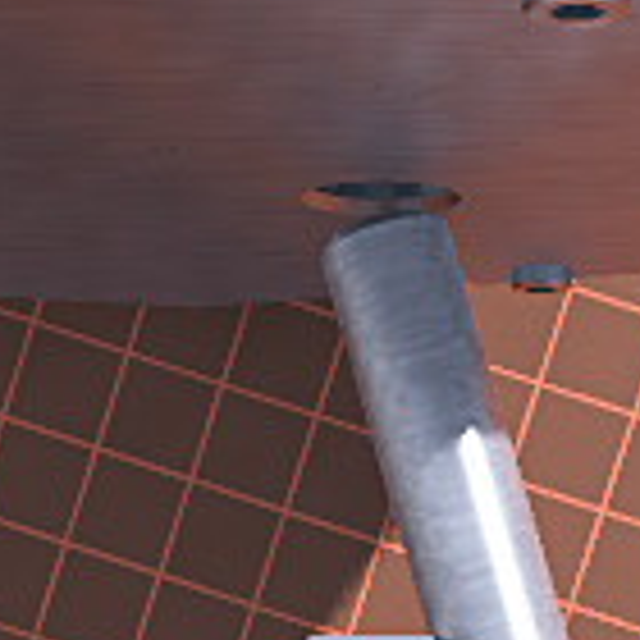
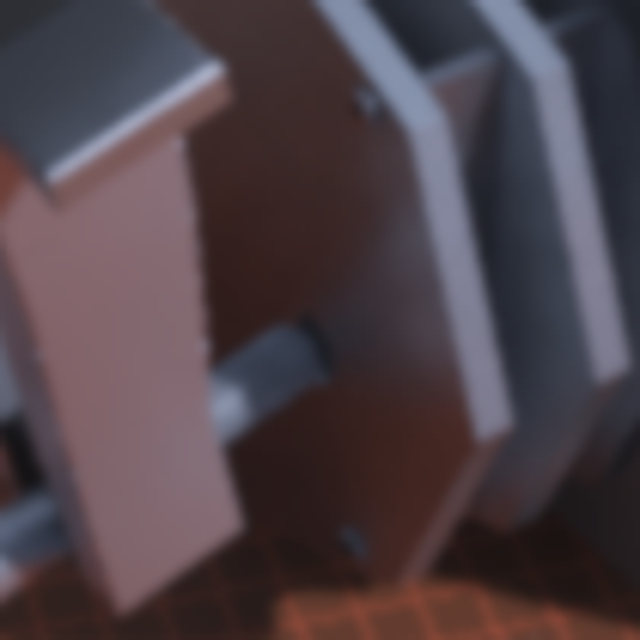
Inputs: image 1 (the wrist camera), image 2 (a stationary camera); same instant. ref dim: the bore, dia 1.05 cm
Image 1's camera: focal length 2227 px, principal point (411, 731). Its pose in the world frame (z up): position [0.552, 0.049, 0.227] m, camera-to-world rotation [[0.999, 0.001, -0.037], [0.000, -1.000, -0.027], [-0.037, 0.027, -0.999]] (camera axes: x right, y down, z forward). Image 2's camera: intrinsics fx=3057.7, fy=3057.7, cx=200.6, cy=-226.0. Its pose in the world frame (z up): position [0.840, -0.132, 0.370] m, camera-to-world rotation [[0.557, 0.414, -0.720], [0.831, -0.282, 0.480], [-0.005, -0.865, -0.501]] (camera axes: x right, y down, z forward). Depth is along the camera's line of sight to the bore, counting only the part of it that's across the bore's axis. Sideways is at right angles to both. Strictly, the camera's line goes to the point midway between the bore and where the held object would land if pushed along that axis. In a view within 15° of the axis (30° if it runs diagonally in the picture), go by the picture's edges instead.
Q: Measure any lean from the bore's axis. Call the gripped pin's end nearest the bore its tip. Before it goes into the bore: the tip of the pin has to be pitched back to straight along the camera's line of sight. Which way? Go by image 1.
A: Toward the lens
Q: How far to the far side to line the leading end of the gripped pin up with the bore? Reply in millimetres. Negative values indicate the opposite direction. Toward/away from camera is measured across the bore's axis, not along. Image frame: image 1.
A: 0.0
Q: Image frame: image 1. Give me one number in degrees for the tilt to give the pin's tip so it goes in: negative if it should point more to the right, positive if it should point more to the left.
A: -15.7°
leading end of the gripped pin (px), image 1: (380, 230)
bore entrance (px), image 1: (380, 199)
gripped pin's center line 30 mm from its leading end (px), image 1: (487, 598)
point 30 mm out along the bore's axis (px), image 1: (381, 586)
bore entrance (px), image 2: (310, 347)
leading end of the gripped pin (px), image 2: (297, 352)
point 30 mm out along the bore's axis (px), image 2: (148, 420)
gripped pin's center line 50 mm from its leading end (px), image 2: (83, 498)
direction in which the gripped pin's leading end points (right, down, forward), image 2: [0.64, -0.28, 0.71]
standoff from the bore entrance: 2.4 mm
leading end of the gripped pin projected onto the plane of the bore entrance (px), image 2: (310, 347)
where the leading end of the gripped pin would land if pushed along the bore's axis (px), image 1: (380, 199)
